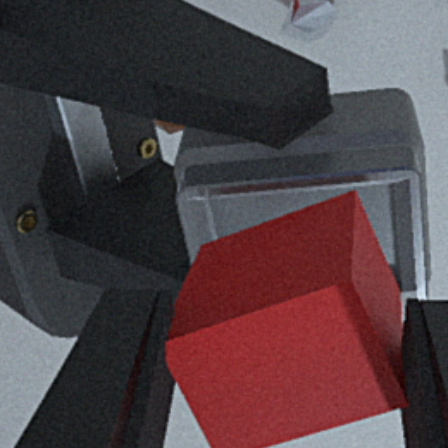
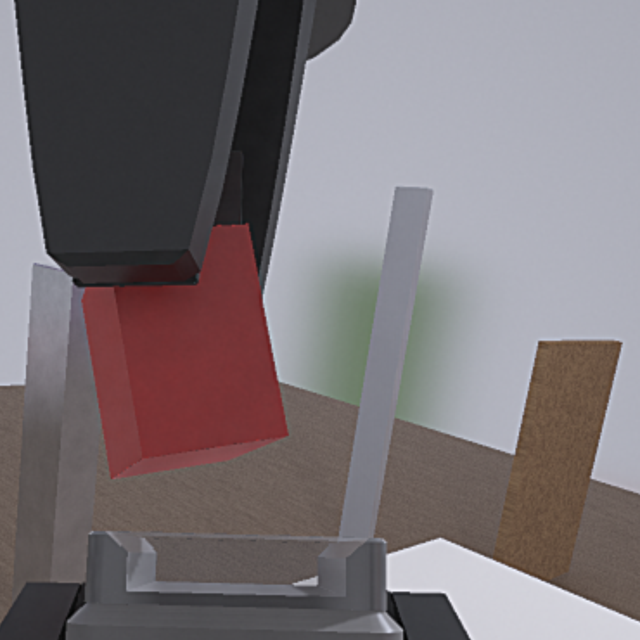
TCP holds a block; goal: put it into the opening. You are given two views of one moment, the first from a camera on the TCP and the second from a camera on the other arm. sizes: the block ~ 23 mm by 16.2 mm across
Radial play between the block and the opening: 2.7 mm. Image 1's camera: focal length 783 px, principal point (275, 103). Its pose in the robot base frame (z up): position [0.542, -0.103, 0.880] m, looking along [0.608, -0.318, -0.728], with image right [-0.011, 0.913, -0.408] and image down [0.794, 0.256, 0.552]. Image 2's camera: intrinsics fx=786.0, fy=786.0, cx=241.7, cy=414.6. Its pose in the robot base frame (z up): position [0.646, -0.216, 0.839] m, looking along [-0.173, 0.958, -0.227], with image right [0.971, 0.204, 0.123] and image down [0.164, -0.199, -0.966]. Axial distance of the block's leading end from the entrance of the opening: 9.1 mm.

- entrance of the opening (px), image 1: (306, 258)
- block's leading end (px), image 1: (300, 268)
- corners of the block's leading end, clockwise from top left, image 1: (201, 244), (355, 189), (400, 291), (249, 341)
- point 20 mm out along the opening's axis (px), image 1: (306, 357)
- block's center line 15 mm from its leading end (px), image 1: (289, 328)
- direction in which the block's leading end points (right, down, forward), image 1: [0.11, -0.28, 0.95]
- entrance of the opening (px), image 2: (237, 538)
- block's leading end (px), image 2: (192, 459)
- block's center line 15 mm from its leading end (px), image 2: (170, 337)
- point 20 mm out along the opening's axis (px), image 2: (242, 371)
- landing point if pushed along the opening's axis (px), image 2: (189, 536)
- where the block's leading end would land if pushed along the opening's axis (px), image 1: (300, 228)
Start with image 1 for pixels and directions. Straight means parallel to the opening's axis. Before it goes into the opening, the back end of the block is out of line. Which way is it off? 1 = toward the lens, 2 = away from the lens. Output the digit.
1
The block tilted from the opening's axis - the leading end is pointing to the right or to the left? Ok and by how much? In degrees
4° right
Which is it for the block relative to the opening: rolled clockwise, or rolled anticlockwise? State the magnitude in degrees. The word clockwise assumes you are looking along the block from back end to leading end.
17° anticlockwise
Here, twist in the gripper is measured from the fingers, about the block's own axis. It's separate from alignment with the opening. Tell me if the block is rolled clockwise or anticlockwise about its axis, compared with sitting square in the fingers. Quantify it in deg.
25° anticlockwise
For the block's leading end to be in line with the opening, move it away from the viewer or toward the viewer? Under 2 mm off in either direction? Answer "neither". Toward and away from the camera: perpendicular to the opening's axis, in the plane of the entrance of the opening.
away
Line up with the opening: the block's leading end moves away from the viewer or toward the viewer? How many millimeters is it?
5.6 mm away
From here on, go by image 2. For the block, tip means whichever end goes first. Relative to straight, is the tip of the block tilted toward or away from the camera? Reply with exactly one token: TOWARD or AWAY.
AWAY
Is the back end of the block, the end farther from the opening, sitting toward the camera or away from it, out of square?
Toward the camera
